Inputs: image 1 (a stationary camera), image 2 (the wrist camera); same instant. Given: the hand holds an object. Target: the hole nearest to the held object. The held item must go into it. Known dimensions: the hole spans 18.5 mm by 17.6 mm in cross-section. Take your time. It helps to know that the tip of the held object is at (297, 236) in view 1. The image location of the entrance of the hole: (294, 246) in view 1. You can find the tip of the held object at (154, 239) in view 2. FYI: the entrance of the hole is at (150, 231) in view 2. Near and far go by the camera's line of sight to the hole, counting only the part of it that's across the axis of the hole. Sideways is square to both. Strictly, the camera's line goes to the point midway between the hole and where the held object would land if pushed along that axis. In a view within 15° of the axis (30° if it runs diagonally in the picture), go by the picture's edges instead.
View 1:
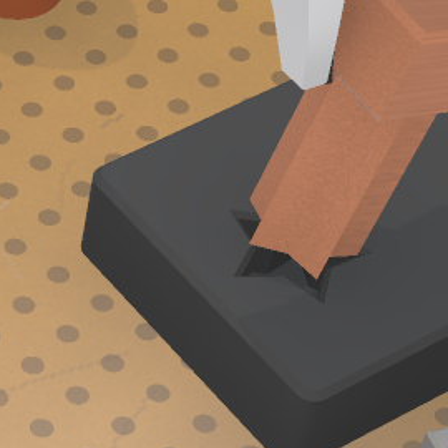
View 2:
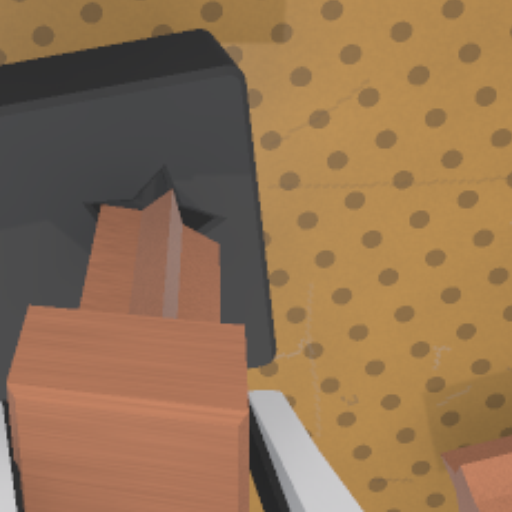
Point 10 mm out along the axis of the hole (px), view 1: (308, 198)
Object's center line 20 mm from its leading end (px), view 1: (356, 127)
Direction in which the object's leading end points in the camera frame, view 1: [-0.26, 0.68, 0.69]
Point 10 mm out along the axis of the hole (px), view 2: (166, 271)
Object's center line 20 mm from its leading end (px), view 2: (144, 330)
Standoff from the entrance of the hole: 2.2 mm
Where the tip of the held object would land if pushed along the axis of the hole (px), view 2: (150, 231)
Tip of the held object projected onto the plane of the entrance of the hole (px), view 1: (294, 246)

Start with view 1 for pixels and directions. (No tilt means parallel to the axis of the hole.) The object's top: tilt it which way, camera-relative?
Toward the camera.

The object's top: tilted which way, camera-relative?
Away from the camera.

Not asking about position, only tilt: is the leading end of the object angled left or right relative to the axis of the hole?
Left

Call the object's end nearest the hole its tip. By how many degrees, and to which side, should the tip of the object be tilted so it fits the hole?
11° to the right

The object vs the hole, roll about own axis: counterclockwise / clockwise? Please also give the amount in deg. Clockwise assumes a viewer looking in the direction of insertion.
6 deg clockwise

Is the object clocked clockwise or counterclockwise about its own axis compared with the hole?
Clockwise

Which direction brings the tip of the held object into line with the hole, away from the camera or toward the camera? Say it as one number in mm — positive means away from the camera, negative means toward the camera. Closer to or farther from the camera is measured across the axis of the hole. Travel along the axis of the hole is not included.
0.0
